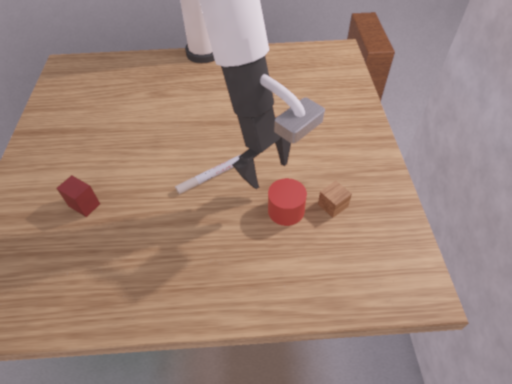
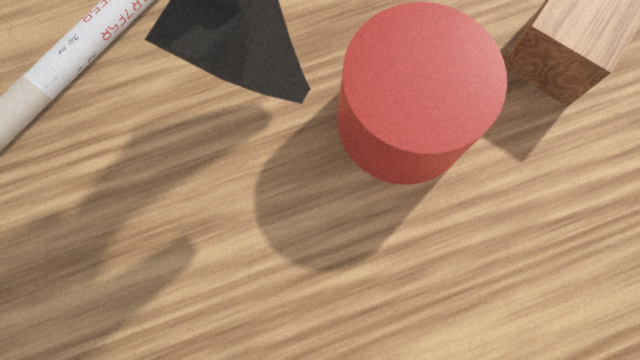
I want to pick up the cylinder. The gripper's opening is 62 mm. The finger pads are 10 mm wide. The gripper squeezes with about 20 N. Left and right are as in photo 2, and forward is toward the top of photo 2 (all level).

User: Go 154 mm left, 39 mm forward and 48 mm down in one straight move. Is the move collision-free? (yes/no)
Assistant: yes
